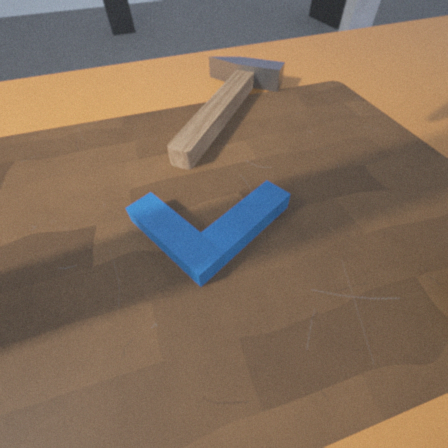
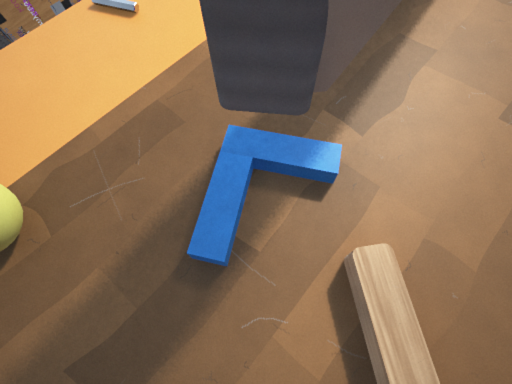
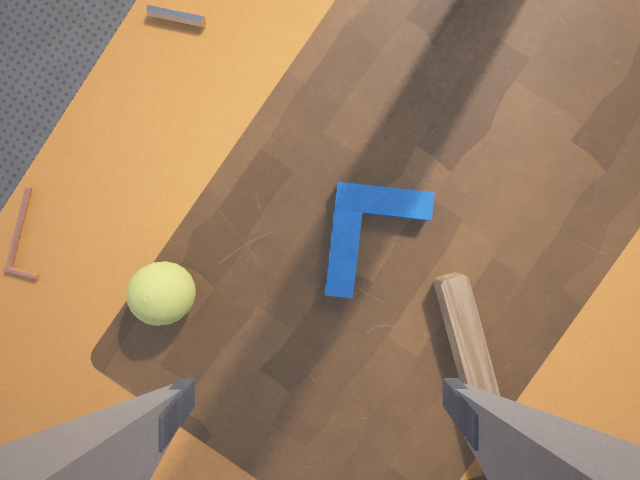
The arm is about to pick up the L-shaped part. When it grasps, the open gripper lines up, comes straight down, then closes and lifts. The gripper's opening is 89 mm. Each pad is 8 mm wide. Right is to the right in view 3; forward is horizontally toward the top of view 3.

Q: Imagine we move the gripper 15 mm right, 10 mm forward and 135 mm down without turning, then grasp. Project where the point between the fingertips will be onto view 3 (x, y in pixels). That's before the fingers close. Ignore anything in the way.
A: [338, 296]

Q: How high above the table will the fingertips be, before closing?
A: 16 mm

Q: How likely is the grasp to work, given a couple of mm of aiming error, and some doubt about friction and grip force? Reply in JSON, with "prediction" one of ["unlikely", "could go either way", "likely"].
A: {"prediction": "unlikely"}

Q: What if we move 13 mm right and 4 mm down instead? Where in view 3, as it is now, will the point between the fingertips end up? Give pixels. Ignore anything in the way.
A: [352, 387]

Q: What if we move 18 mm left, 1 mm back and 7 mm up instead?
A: [265, 403]

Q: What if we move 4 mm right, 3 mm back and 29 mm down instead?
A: [327, 368]

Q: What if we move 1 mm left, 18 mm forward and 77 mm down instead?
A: [317, 301]

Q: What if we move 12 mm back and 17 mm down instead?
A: [318, 401]

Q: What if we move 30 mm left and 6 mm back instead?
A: [235, 408]

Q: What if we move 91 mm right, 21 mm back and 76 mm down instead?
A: [475, 368]

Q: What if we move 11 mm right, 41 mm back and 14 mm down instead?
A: [346, 476]
